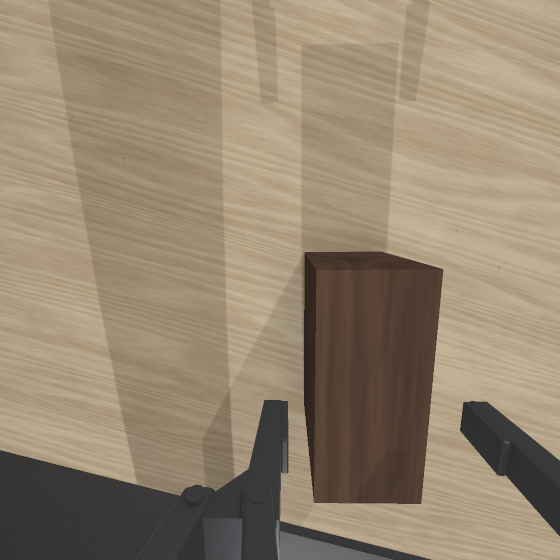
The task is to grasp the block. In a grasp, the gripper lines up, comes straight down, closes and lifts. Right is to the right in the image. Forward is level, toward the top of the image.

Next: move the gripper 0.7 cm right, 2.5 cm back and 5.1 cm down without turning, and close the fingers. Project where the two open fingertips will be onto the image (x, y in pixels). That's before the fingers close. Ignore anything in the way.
(298, 395) and (414, 396)

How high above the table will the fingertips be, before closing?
4.9 cm

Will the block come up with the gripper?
Yes

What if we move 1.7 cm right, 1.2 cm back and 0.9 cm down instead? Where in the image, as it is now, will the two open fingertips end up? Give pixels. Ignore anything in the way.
(328, 426) and (486, 427)

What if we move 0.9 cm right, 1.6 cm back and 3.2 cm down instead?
(305, 401) and (437, 402)

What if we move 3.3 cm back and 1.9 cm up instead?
(287, 535) and (481, 538)

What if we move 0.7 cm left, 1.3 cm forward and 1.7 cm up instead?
(267, 411) and (475, 412)
